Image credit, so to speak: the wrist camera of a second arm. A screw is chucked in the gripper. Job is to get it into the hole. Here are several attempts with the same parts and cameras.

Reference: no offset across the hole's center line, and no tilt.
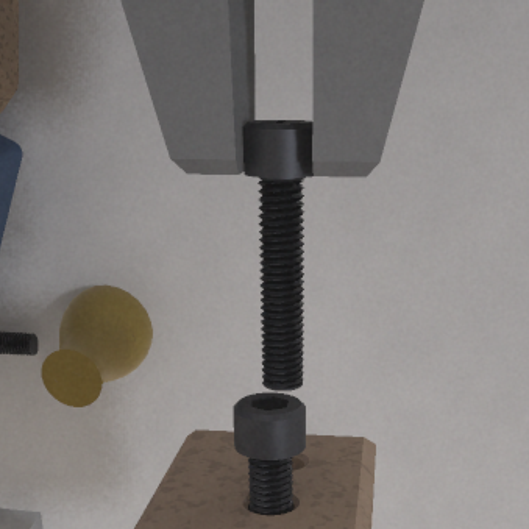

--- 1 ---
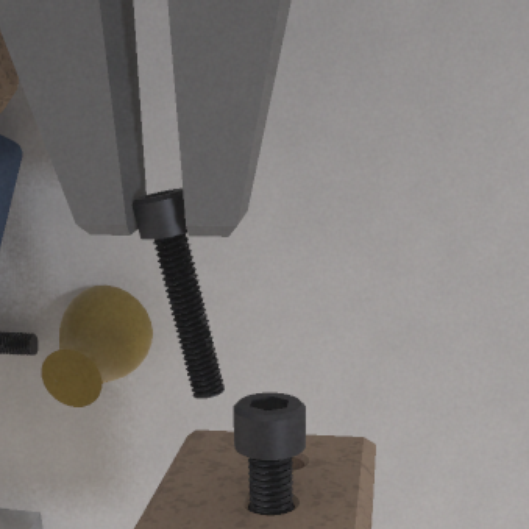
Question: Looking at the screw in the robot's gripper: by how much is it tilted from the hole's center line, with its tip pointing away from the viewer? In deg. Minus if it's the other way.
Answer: -2

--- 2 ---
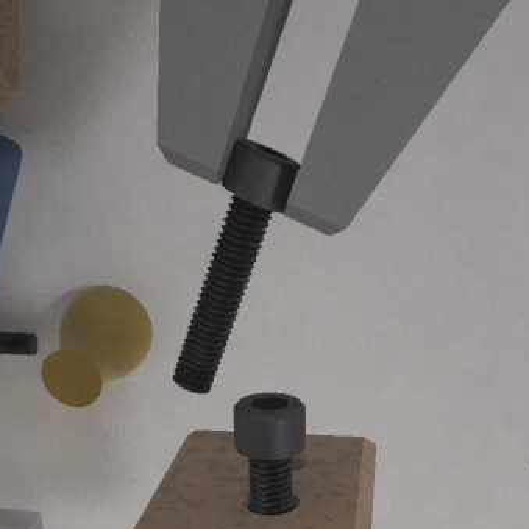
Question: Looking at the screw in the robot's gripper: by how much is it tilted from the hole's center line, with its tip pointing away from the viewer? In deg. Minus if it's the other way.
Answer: +3

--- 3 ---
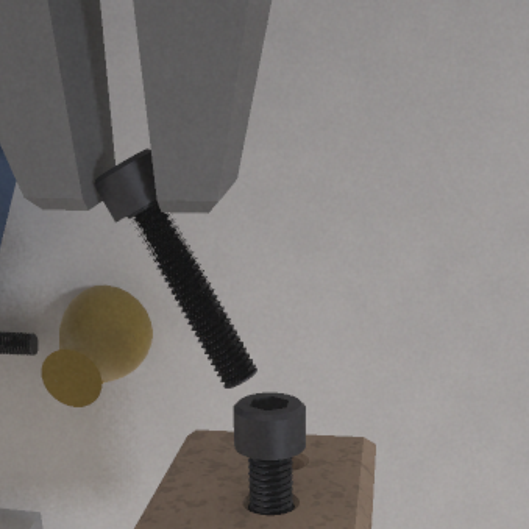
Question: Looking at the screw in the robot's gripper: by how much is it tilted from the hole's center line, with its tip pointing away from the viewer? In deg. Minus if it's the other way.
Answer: -3

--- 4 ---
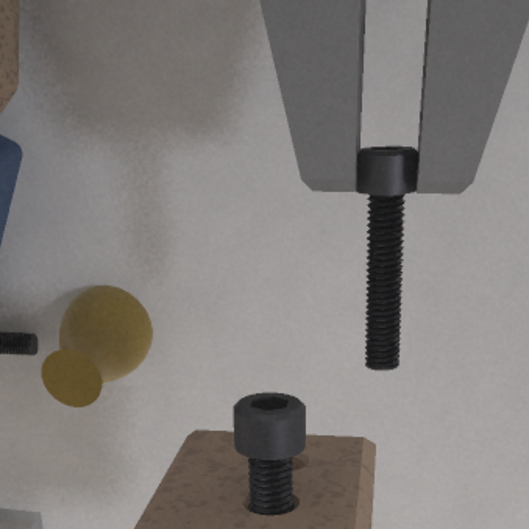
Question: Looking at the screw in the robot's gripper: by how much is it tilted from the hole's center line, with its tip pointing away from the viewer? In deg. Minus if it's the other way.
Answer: 0

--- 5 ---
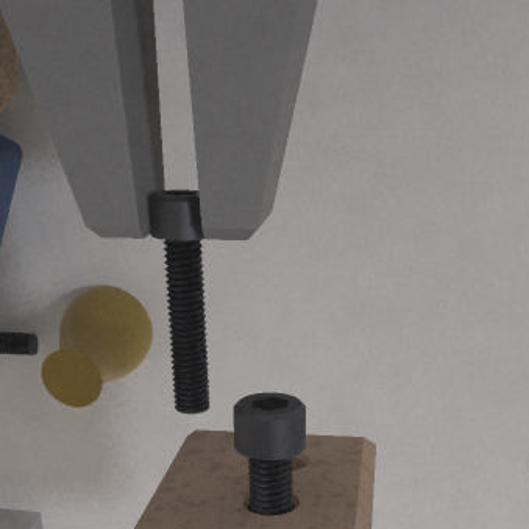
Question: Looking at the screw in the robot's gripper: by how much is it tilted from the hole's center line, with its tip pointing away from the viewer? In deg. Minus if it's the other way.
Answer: 0

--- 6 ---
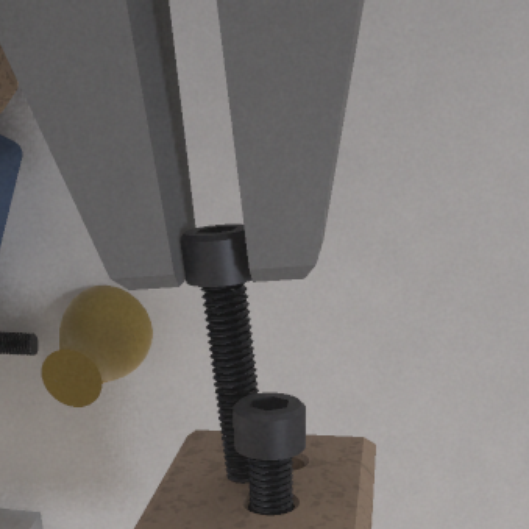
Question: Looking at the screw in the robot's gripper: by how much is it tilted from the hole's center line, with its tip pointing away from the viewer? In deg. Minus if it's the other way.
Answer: -1

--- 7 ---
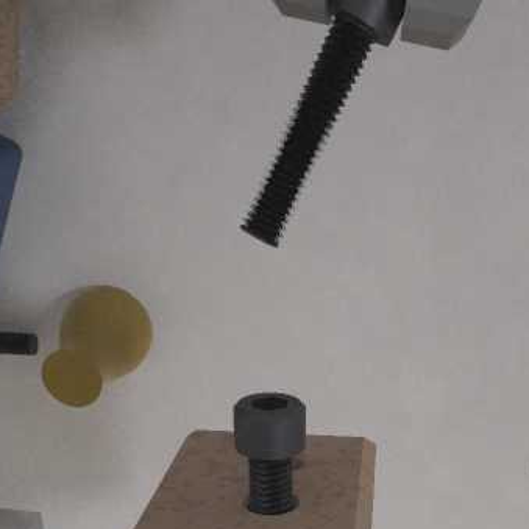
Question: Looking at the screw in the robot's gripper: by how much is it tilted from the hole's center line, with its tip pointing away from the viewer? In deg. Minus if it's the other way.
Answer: -5
